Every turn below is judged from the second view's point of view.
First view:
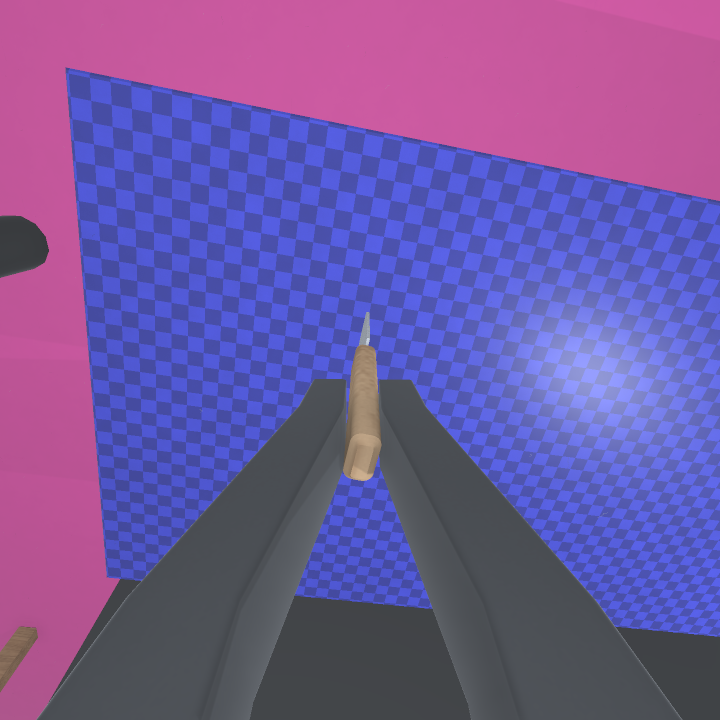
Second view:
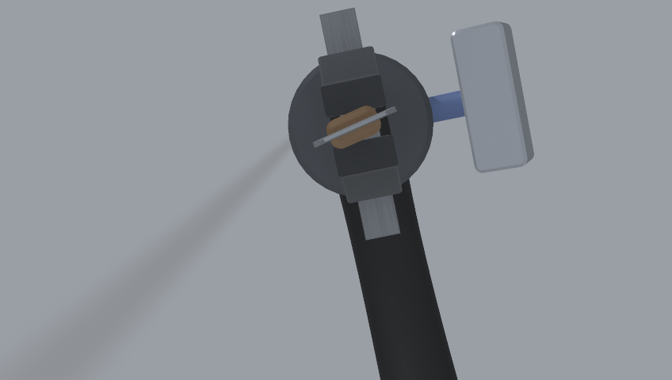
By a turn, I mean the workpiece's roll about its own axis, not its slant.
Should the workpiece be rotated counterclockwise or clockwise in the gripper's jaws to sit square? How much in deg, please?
Clockwise, 12.3 degrees
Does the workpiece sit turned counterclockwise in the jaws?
Yes
